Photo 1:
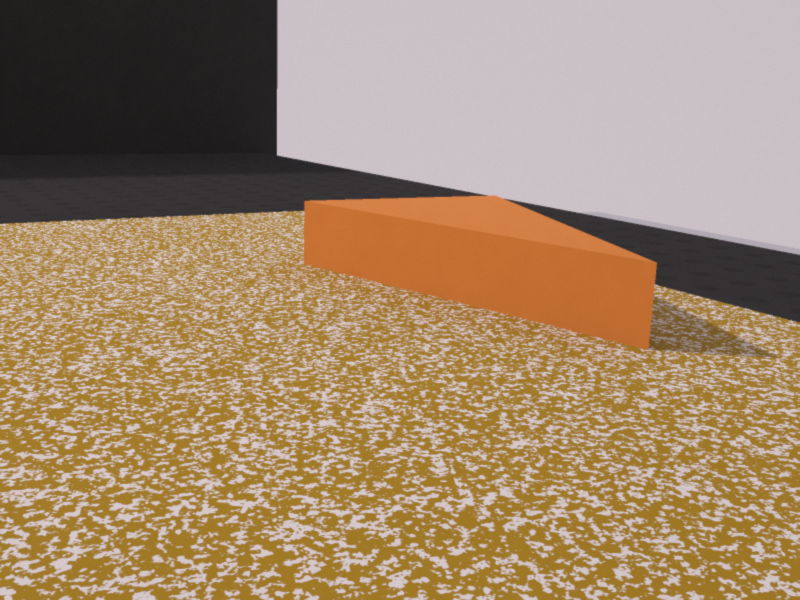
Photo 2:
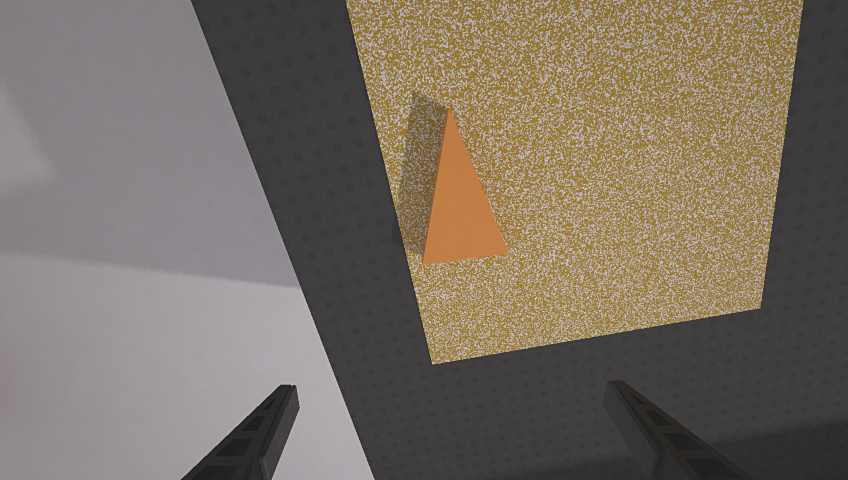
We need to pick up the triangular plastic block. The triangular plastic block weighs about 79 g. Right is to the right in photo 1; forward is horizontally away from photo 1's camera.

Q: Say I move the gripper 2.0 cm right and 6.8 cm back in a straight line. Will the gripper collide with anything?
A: No.
